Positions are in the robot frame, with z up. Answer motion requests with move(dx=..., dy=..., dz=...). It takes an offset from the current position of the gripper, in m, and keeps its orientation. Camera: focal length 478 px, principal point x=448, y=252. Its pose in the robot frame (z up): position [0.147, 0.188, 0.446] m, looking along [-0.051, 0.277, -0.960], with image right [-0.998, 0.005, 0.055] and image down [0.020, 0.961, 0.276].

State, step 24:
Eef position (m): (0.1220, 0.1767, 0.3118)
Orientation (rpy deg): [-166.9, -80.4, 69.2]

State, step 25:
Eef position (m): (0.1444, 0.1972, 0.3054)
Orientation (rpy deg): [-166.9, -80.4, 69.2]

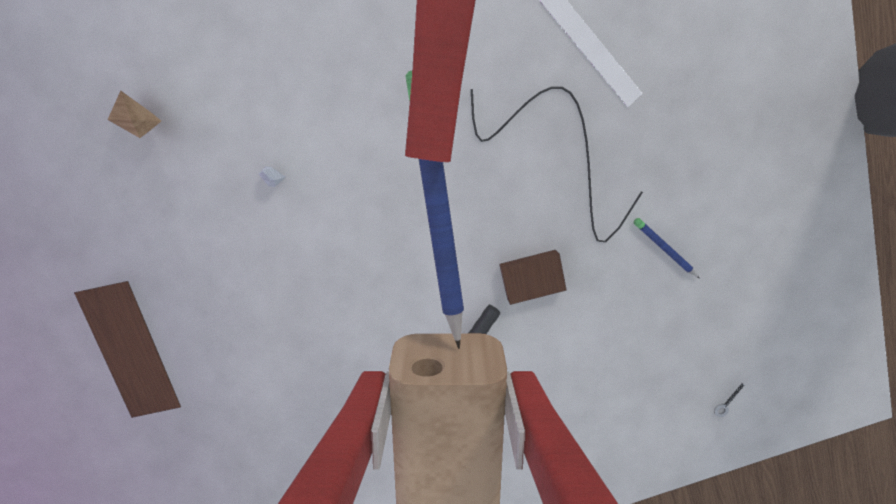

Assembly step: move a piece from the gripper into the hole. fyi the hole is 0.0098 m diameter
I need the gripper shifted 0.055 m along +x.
move(dx=0.0550, dy=0.0000, dz=0.0000)
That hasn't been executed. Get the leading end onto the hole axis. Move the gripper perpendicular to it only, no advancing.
move(dx=0.0106, dy=0.0007, dz=0.0071)
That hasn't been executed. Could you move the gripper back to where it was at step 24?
move(dx=-0.0224, dy=-0.0205, dz=0.0064)
